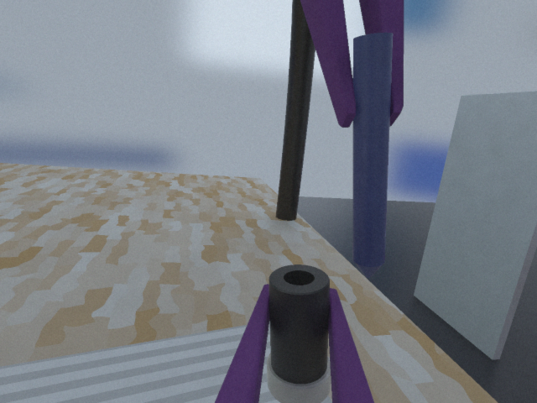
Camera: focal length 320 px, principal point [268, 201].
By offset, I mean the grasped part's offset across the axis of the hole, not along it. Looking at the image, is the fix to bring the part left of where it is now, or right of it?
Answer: The fix is to bring it left.
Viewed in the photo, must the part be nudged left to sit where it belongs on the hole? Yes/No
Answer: Yes
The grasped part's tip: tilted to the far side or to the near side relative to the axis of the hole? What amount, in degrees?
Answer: far side, 3°
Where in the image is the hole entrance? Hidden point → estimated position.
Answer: [299, 277]
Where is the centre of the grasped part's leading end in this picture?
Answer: [368, 275]
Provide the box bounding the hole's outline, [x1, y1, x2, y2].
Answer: [283, 270, 314, 285]
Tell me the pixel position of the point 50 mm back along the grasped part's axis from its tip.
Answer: [371, 116]
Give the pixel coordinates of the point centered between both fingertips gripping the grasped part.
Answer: [370, 120]
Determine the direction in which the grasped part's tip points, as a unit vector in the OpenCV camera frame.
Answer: [0.08, 0.95, 0.29]
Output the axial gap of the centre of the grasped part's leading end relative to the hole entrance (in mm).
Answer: 0.7 mm
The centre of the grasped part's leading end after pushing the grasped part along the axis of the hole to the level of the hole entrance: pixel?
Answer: [368, 277]
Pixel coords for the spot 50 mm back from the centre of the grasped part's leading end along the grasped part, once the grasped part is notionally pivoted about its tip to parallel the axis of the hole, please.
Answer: [378, 116]
